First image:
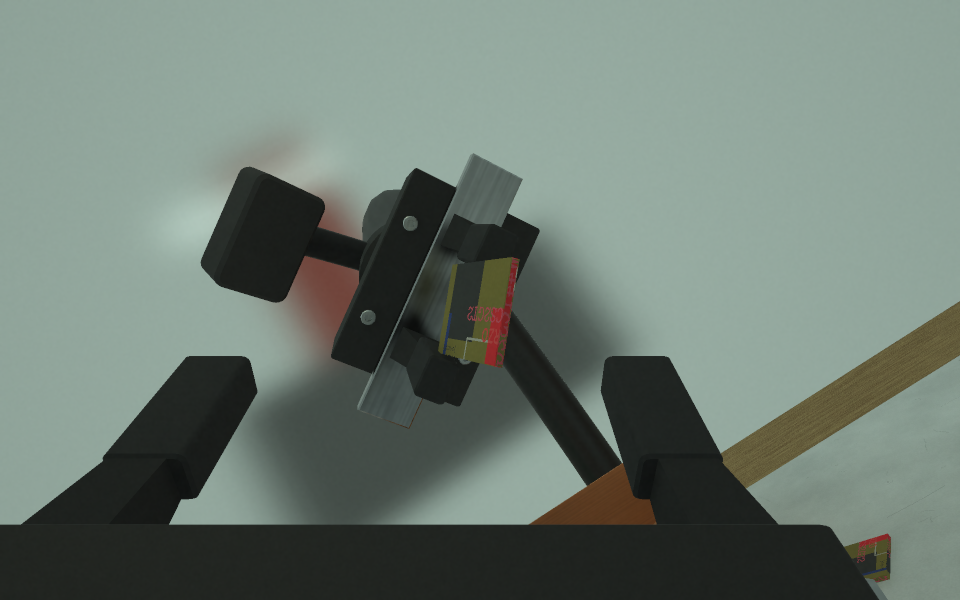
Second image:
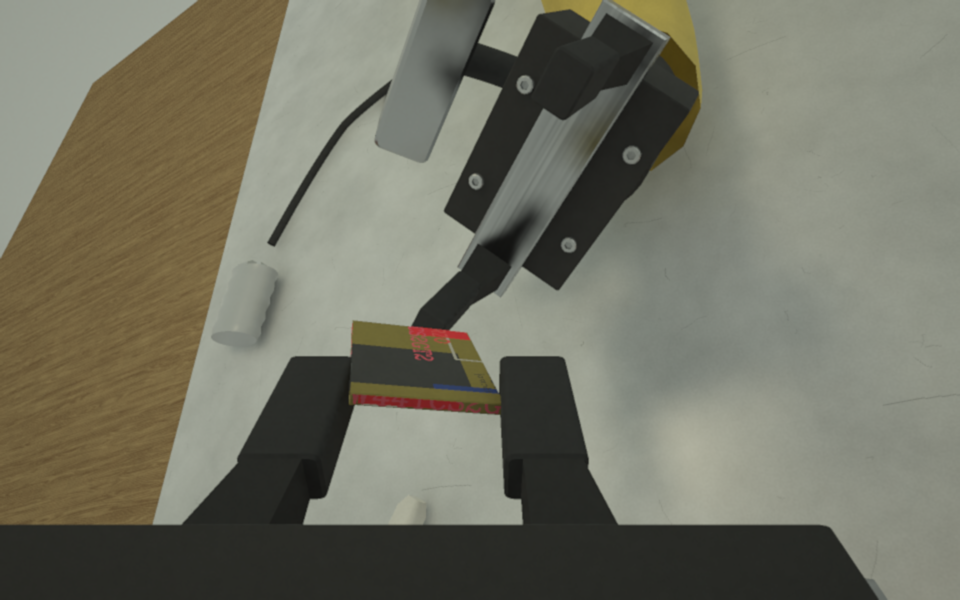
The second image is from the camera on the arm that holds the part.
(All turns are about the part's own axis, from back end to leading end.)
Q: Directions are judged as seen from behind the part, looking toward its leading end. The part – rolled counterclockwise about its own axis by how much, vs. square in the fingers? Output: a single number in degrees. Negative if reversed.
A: -11
